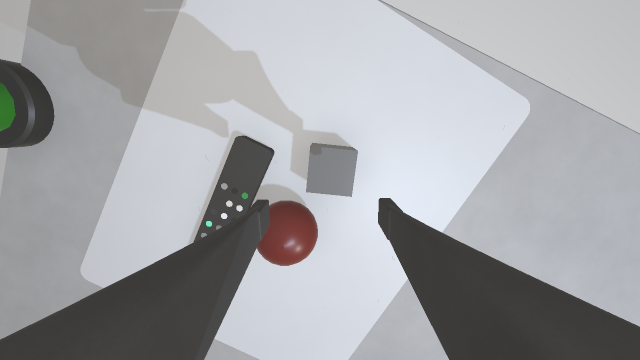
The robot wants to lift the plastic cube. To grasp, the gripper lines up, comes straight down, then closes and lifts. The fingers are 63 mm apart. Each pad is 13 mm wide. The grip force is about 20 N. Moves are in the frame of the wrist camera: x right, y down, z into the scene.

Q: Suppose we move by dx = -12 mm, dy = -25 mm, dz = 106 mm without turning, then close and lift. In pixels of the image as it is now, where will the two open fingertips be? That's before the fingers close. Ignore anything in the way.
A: [279, 173] and [340, 173]

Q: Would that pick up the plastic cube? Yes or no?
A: No
